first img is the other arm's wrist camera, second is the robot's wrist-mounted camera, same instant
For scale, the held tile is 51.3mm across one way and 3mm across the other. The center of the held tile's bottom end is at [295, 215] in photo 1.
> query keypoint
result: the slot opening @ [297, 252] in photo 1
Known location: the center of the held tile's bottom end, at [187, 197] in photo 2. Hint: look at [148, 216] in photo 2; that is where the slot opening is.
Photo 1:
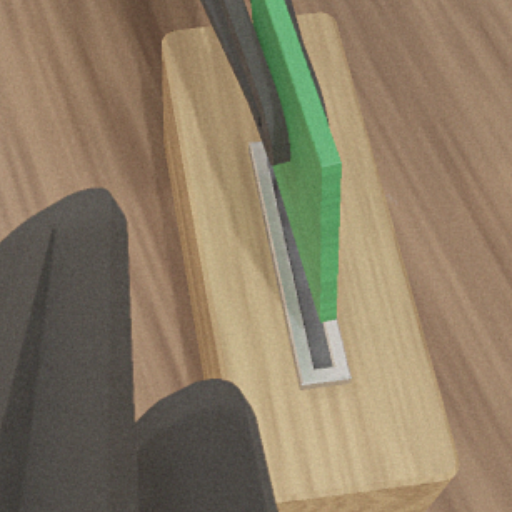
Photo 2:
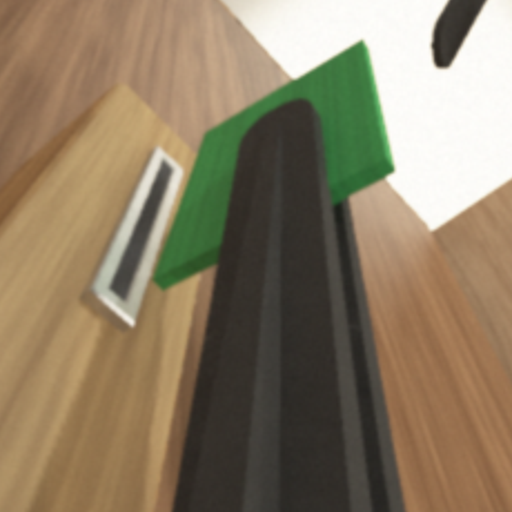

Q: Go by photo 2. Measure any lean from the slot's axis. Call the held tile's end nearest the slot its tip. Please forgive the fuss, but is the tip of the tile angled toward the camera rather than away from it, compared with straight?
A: No
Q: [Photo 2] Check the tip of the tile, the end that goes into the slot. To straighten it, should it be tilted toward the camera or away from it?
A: Toward the camera
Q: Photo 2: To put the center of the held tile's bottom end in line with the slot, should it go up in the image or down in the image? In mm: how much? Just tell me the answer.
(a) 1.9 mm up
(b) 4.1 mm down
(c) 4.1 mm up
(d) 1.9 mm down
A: a
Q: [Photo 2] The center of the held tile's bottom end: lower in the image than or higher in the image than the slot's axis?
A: Lower
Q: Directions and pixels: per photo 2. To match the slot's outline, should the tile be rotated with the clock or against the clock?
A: with
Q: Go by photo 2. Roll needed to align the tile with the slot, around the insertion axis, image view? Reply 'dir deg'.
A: cw 2
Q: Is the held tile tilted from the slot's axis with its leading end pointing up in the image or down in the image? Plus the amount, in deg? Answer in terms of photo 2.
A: Up, 7 degrees
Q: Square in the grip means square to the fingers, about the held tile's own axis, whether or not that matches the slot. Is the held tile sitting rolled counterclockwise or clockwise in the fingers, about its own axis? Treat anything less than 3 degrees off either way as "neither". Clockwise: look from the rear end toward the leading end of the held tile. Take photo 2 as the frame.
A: neither
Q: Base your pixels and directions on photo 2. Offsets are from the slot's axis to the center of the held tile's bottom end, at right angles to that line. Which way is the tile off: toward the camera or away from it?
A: Toward the camera, 2.2 mm.
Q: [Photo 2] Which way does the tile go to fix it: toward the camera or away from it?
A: Away from the camera, 2.2 mm.
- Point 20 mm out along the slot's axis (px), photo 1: [308, 199]
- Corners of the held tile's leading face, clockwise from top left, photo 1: [259, 123], [273, 120], [336, 320], [320, 323]
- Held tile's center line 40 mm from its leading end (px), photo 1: [291, 67]
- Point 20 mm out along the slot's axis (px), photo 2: [218, 162]
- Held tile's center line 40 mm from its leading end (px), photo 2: [354, 103]
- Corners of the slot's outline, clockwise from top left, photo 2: [163, 157], [174, 168], [126, 302], [110, 288]
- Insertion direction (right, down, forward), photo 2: [-0.77, 0.59, 0.23]
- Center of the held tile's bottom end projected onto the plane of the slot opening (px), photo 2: [150, 226]
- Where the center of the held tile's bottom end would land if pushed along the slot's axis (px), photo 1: [289, 242]
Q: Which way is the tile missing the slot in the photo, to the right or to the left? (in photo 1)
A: It's missing it to the left.
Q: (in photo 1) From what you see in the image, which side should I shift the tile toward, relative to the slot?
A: The right
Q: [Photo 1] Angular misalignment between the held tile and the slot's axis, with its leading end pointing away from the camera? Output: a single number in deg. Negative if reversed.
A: -4
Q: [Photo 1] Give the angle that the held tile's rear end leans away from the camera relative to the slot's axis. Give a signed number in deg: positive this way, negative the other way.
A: 4
